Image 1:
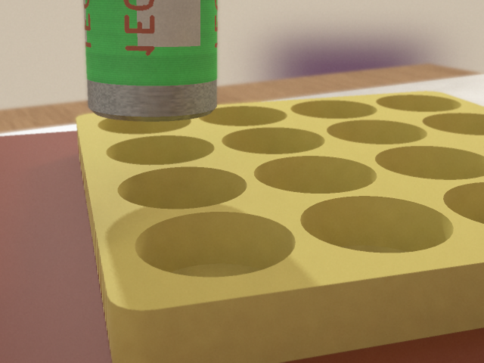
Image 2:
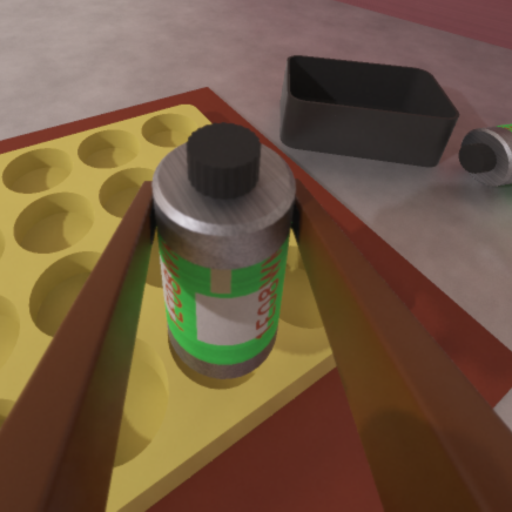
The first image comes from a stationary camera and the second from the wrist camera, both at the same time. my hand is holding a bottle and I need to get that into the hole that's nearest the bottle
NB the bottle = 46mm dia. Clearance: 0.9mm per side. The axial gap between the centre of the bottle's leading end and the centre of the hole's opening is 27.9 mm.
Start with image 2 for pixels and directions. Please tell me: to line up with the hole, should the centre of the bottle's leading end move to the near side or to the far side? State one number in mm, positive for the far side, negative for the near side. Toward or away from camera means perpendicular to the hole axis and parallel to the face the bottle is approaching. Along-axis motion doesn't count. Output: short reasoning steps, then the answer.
Image 2: leading end at x=221, y=319, hole at x=217, y=331
Image 1: leading end at x=153, y=110, hole at x=182, y=185
Let g be the gap along the axis, d the offset away from image 2's camera, and s the offset to the right in image 2
s ≈ 1.5 mm
In image 2 it looks 4.5 mm out along the axis: 0.48 g + 0.88 d - 0.01 s = 4.5
In image 1 it looks 27.5 mm out along the axis: 0.95 g - 0.16 d - 0.28 s = 27.5
Solving: g = 27.7 mm, d = -10.0 mm
Final answer: 10.0

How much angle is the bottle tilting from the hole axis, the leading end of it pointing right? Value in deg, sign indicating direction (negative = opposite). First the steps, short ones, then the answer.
Leading end at x=221, y=319
50 mm back along its center line: x=222, y=239
If it were straight, that would be at x=230, y=240
The difference has a component of 8.2 px left
At about 2.8 px/mm, that's 8.2 / 2.8 = 2.9 mm
Its top leans asin(2.9 / 50) = 3° that way, so its leading end points right
Final answer: 3

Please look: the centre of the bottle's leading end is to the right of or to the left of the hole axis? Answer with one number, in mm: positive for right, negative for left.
1.5
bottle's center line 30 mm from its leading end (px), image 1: x=151, y=26
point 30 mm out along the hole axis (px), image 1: x=179, y=106
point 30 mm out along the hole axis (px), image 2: x=221, y=294
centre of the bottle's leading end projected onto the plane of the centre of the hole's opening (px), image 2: x=218, y=354
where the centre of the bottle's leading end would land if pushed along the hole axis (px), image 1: x=157, y=183

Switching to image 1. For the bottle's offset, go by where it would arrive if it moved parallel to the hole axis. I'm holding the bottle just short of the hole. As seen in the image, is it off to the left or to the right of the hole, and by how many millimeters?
To the left, 9.5 mm

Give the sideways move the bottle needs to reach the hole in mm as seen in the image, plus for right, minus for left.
+9.5 mm
